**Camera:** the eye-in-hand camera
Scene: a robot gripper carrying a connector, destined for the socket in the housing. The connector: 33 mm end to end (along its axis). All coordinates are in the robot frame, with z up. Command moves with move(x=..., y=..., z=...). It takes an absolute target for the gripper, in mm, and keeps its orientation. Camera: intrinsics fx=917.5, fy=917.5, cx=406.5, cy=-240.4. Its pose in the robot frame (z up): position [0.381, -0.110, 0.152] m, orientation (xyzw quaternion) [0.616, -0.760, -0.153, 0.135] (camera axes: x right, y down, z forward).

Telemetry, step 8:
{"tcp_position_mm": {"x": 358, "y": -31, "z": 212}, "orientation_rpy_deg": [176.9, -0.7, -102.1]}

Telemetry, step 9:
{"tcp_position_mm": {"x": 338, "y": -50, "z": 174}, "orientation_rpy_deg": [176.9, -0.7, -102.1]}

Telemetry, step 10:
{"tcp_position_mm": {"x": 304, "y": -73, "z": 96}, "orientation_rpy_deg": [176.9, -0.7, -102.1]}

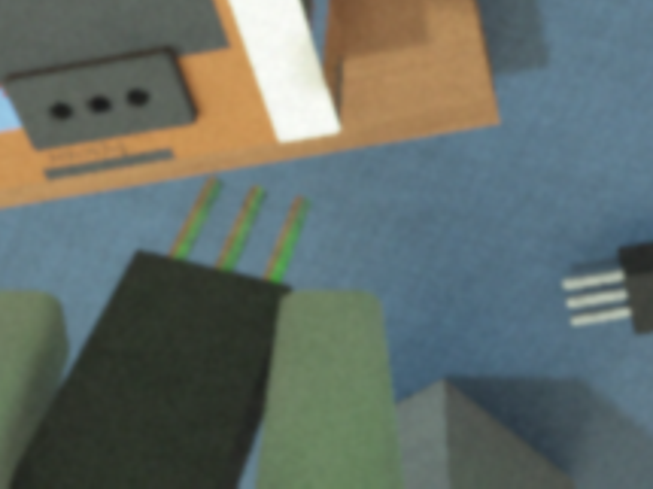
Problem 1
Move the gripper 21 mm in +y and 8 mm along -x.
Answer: move(x=296, y=-52, z=96)
